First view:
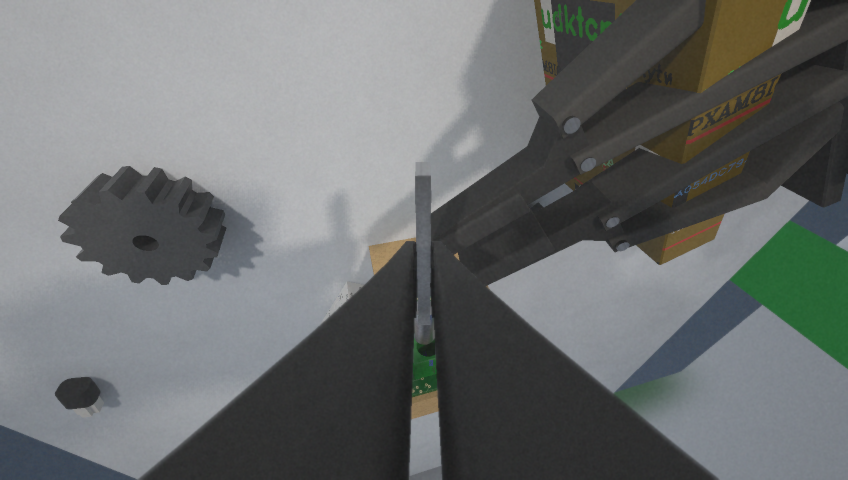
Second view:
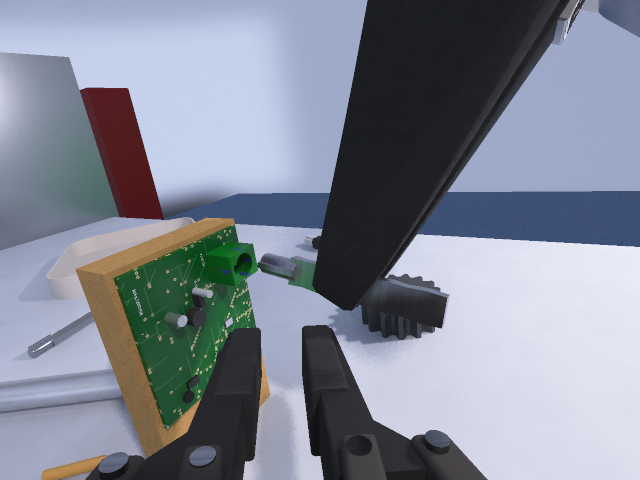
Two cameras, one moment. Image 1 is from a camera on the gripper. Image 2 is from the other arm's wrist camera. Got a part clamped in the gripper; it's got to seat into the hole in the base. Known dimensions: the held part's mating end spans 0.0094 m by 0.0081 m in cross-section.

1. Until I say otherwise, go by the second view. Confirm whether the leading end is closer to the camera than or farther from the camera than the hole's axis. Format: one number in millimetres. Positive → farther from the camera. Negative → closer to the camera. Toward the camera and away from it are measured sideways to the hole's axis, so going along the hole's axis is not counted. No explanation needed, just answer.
1.2
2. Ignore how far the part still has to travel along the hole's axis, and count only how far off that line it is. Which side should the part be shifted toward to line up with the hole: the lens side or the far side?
the lens side
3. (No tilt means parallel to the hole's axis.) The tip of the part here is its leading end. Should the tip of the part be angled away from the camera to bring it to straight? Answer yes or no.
yes
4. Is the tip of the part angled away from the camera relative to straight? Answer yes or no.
no
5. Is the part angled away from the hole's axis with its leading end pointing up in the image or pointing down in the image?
Up
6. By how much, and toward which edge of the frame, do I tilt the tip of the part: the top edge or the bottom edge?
7° toward the bottom edge
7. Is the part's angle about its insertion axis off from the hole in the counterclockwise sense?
No.
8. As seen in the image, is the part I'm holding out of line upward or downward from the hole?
upward
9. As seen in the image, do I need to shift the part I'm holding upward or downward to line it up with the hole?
downward
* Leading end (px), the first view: (424, 336)
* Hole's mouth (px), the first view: (428, 345)
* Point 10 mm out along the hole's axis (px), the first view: (428, 332)
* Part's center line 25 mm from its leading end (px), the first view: (423, 289)
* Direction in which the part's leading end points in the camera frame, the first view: [0.01, 0.82, 0.57]
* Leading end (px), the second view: (265, 262)
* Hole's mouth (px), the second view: (244, 264)
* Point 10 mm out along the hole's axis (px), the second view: (264, 266)
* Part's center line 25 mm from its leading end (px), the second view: (320, 277)
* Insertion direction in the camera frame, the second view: [-0.86, -0.05, 0.51]
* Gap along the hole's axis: 9.7 mm
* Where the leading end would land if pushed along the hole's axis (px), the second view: (247, 260)
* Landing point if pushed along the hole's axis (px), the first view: (424, 348)
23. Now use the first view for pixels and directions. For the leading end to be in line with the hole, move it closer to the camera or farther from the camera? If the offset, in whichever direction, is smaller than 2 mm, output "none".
none
